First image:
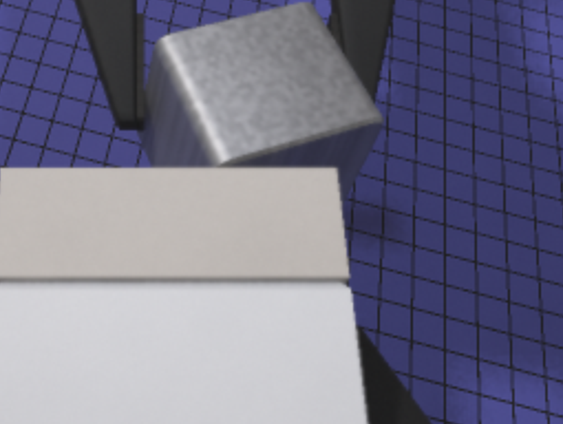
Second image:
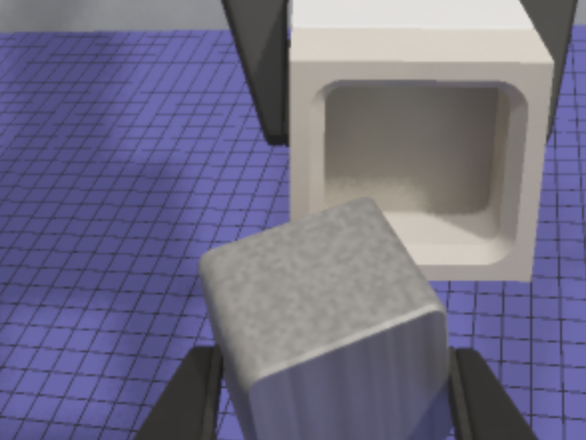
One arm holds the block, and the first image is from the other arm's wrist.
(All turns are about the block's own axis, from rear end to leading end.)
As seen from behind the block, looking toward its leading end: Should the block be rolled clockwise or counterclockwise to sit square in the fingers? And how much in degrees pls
clockwise, 7°

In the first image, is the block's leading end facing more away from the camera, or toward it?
toward

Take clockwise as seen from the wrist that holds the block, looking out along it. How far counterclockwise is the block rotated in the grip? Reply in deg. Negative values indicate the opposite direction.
7
